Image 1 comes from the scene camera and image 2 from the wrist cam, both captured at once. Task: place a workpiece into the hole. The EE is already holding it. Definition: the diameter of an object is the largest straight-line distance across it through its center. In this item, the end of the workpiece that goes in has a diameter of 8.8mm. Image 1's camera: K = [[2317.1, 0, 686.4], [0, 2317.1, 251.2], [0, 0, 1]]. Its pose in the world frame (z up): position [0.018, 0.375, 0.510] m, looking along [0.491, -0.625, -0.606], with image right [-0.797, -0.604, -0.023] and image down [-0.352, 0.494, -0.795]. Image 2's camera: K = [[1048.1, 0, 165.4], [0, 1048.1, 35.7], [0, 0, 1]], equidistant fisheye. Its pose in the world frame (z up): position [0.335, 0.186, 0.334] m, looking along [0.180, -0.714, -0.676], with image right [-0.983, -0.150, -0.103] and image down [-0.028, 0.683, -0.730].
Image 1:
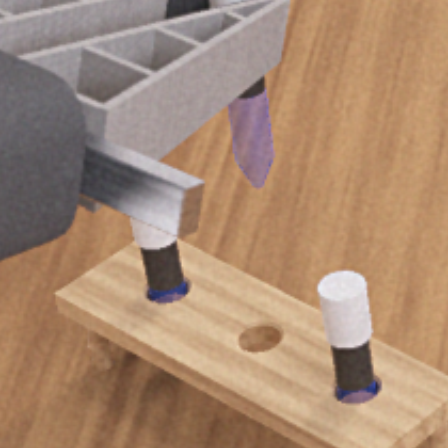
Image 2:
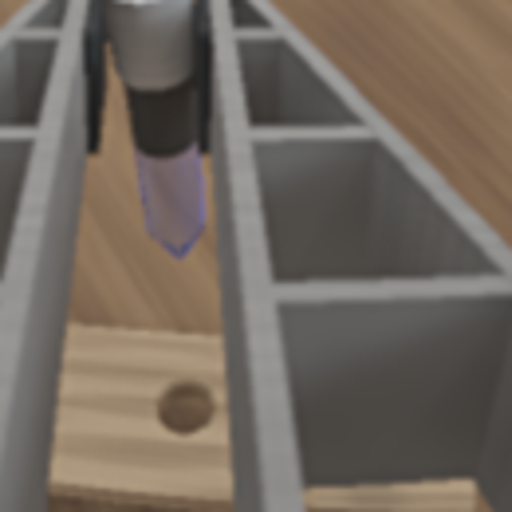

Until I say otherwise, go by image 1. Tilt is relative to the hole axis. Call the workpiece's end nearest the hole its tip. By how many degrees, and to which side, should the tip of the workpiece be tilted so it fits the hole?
2° to the right

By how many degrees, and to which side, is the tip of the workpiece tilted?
2° to the left

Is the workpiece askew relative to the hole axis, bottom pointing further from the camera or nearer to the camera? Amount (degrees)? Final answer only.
nearer, 1°

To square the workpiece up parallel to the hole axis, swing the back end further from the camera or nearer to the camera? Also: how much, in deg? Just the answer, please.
nearer, 1°

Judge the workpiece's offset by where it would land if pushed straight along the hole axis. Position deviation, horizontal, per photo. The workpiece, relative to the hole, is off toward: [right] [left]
Right

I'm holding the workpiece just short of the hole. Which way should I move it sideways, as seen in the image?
Left.
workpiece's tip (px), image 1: [258, 185]
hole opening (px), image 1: [259, 336]
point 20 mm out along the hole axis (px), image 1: [247, 270]
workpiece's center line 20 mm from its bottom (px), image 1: [248, 111]
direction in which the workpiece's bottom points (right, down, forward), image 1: [0.00, 0.81, 0.59]
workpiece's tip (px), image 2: [180, 253]
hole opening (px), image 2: [184, 407]
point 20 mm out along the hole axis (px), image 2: [174, 353]
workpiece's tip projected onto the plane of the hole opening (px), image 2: [201, 383]
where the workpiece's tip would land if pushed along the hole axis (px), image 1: [281, 328]

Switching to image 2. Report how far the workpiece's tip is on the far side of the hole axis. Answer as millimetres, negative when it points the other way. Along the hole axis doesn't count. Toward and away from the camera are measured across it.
4

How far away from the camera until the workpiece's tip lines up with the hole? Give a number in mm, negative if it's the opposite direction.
-4
